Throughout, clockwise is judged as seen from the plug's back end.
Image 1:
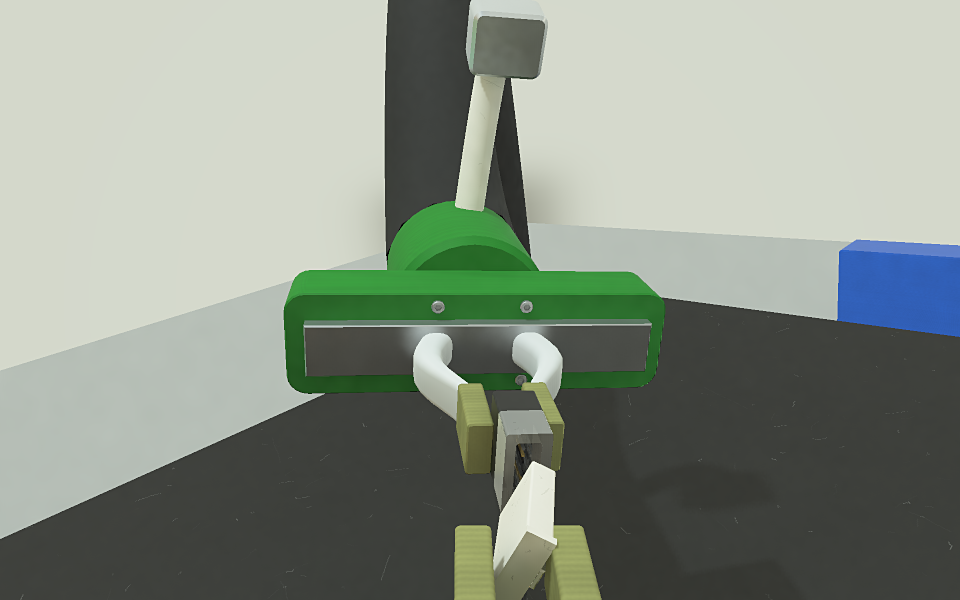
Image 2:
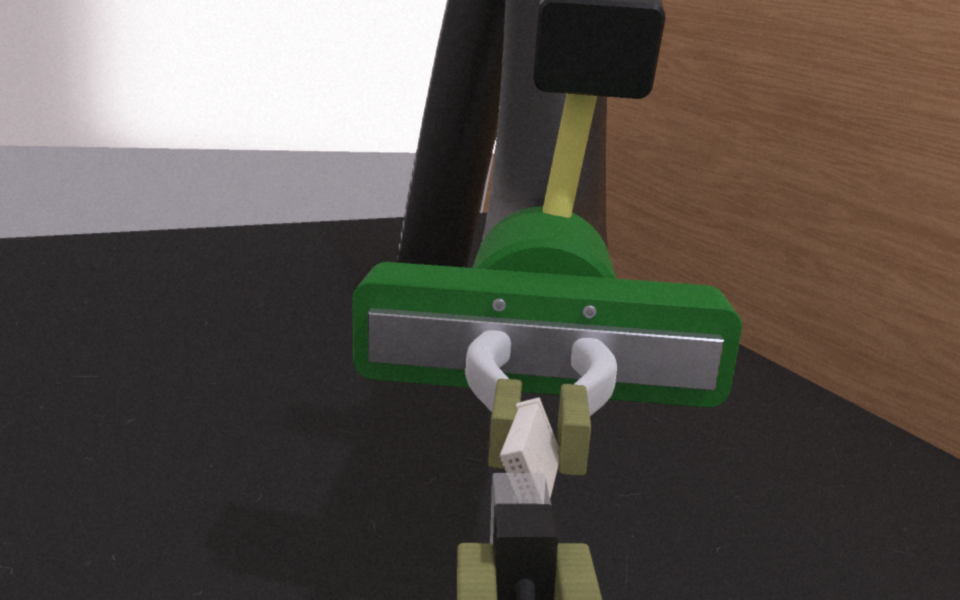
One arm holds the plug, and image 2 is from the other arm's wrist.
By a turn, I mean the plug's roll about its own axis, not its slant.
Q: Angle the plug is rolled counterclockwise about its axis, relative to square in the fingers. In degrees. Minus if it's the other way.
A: -24
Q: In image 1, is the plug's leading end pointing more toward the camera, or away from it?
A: away
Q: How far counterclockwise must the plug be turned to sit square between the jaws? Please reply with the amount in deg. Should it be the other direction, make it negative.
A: 24
